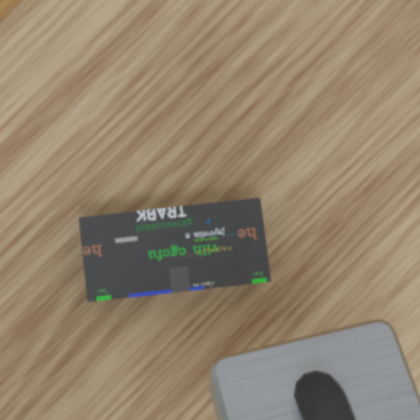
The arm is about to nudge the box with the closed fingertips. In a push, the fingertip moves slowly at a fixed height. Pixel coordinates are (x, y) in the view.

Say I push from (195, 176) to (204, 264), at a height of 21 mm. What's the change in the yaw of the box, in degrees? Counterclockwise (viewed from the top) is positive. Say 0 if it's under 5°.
-35

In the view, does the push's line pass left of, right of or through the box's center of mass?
Right of it

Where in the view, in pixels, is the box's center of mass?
(173, 250)

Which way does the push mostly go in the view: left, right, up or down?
down
